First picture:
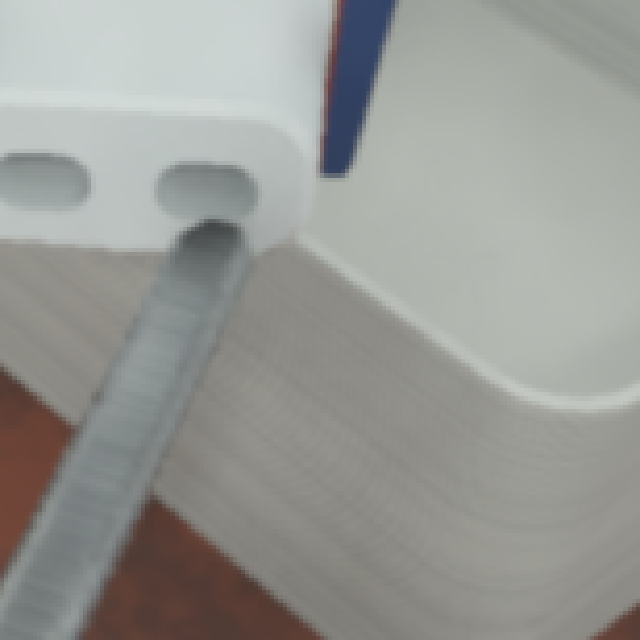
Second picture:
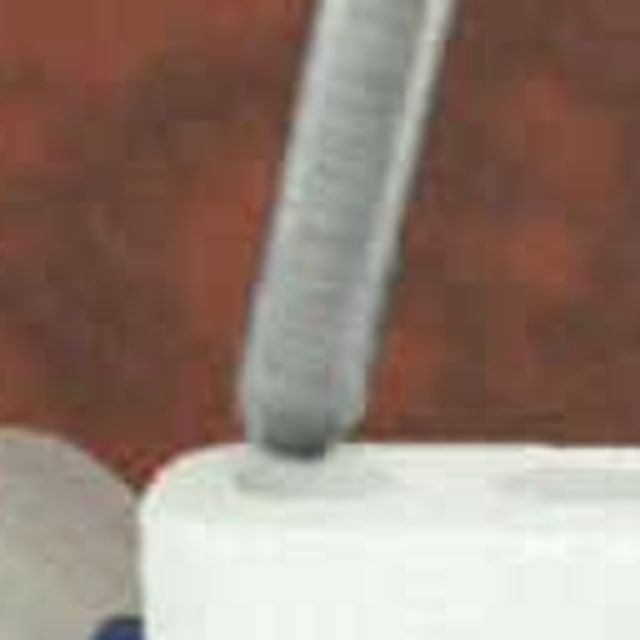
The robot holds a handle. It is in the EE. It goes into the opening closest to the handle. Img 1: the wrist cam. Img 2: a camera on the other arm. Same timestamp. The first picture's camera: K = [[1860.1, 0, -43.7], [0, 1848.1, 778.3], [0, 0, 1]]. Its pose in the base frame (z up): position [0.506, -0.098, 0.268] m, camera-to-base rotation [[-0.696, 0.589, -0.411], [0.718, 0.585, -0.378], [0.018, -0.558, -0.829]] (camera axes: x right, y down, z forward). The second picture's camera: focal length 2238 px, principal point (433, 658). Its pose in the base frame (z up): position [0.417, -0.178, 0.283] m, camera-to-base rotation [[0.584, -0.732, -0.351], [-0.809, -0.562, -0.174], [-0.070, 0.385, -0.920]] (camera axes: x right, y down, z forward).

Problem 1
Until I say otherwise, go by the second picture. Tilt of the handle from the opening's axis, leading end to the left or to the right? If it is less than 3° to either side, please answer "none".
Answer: left

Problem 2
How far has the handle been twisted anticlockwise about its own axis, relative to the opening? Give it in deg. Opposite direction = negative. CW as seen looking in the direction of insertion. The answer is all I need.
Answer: -4

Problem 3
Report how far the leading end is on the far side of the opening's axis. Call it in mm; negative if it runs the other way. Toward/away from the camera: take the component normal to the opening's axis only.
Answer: 4.8

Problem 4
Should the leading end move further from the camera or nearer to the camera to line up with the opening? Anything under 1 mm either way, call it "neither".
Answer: nearer

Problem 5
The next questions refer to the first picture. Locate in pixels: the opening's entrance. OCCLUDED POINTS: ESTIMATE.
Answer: (206, 193)

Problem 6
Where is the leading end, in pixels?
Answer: (223, 234)

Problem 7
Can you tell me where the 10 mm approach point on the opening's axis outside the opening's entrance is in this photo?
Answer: (198, 252)

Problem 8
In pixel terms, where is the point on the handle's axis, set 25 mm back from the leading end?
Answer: (150, 383)

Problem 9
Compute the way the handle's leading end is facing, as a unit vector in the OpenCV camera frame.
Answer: [0.37, -0.77, 0.51]

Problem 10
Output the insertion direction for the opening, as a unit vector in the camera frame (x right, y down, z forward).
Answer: [0.16, -0.81, 0.56]

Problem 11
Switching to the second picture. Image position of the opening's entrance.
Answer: (313, 480)

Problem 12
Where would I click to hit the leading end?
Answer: (285, 448)

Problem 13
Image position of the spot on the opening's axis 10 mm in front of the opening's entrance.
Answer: (312, 338)

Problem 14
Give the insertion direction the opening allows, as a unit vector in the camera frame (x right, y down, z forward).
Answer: [-0.01, 0.92, 0.40]

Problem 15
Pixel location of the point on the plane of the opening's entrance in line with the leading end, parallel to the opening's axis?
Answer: (285, 458)

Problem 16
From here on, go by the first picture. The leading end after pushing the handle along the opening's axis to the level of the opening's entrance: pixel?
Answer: (224, 229)

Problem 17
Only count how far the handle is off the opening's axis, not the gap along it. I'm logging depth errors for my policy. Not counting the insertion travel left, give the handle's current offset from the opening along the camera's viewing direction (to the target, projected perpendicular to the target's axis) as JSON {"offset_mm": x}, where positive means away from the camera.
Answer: {"offset_mm": 4.6}

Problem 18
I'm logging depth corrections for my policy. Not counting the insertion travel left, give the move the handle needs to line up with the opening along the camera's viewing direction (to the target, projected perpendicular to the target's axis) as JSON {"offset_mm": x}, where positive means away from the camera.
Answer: {"offset_mm": -4.6}

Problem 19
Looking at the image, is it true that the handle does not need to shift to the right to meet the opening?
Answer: Yes

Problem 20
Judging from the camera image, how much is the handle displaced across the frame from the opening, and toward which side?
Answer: 2.4 mm toward the right
